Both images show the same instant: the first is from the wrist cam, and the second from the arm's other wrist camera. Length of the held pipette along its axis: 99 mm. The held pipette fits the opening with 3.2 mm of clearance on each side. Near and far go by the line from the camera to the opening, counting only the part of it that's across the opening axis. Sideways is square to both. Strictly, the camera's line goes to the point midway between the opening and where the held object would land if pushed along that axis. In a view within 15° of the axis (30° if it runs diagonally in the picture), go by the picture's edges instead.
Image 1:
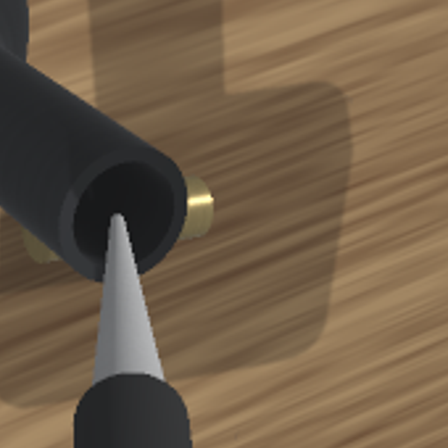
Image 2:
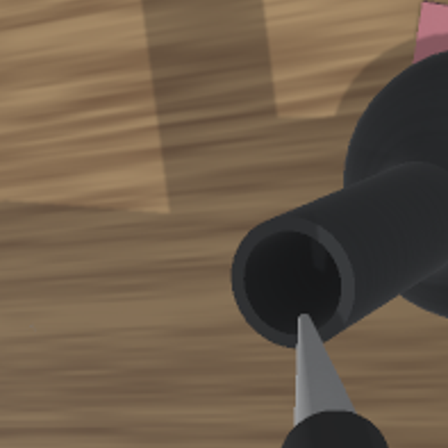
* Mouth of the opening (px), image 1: (124, 216)
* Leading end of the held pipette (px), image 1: (117, 220)
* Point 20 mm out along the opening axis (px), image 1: (205, 276)
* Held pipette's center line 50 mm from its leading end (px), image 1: (130, 414)
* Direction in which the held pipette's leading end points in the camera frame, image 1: [0.05, -0.45, 0.89]
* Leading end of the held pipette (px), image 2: (304, 319)
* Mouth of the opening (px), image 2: (291, 283)
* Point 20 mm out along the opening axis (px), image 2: (226, 317)
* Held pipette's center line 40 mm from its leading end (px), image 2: (325, 421)
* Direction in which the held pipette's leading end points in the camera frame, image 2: [0.00, -0.27, 0.96]
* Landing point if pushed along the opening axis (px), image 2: (325, 307)
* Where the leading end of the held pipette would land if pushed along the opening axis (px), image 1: (90, 200)
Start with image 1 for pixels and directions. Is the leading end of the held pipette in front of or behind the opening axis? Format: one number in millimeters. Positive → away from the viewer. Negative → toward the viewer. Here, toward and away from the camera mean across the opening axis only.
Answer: -5.6
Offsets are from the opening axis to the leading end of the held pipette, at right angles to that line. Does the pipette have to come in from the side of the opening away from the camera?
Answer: No
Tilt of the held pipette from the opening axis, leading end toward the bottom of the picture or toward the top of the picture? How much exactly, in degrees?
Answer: Up, 16°
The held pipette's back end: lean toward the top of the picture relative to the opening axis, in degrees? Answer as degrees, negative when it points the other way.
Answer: -16
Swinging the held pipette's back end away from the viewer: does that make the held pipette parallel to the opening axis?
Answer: Yes
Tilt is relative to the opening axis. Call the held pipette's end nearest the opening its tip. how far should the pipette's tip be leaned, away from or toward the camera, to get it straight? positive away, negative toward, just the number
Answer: -22°
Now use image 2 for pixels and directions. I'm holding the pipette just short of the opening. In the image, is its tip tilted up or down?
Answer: Up
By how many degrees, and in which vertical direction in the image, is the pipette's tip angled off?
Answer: 14° up
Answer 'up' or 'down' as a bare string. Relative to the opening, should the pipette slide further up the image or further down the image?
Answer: up
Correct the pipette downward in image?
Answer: No
